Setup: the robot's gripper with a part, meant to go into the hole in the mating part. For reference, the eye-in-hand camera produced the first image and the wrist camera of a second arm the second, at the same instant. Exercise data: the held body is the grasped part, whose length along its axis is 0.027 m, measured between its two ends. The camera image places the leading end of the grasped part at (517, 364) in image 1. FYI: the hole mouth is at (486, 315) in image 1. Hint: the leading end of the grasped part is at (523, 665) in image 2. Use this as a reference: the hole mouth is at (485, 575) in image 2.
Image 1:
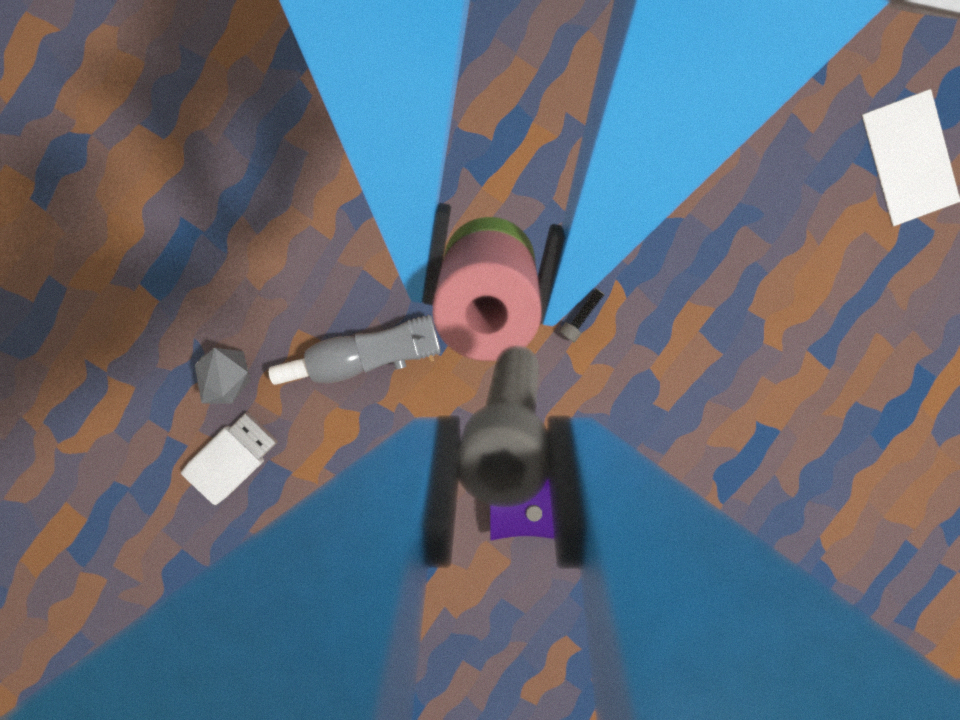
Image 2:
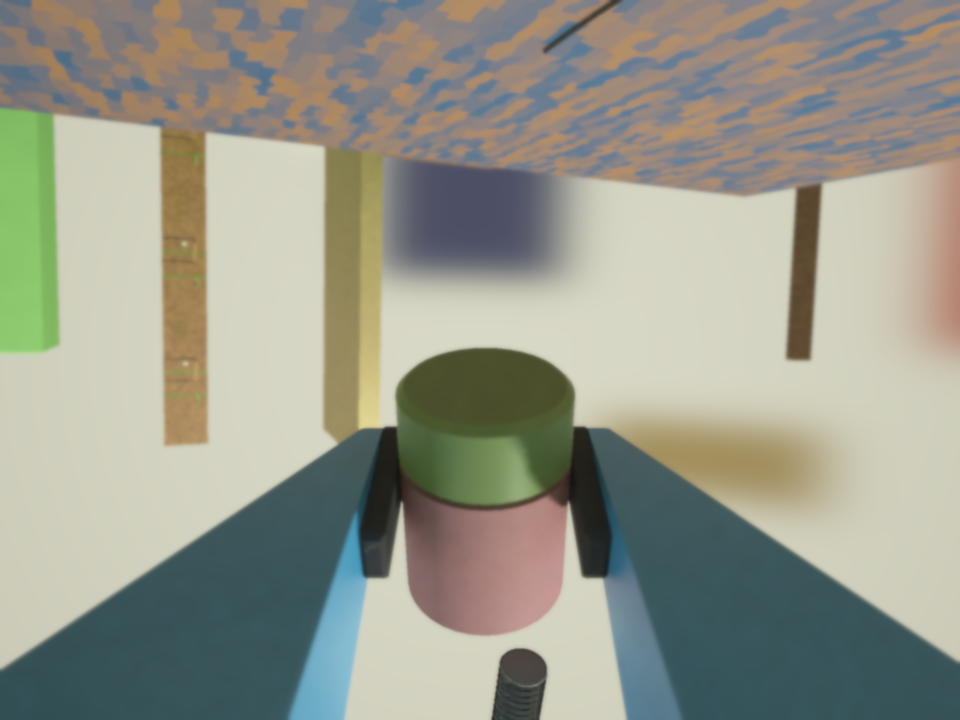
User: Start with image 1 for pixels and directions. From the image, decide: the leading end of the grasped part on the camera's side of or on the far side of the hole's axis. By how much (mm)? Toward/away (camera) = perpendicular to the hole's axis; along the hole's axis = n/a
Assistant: 1 mm to the far side
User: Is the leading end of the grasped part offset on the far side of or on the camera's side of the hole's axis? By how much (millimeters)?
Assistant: 1 mm to the far side
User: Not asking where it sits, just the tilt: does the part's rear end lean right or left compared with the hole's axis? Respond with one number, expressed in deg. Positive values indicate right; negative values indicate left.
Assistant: -5
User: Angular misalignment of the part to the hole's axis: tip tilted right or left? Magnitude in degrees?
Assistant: 5 degrees right
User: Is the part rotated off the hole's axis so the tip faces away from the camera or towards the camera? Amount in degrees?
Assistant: 7 degrees away
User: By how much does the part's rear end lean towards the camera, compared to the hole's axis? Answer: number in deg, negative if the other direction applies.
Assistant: 7
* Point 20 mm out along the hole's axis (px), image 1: (483, 382)
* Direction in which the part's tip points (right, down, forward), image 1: [0.11, -0.38, 0.92]
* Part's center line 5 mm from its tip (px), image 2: (518, 697)
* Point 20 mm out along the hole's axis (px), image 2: (485, 698)
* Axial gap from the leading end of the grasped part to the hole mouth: 14 mm
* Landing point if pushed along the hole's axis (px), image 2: (527, 575)
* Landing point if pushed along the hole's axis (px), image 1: (515, 320)
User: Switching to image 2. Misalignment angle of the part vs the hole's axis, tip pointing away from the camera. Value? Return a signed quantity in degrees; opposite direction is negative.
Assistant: 6
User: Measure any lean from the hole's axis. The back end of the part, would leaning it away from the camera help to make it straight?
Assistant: Yes
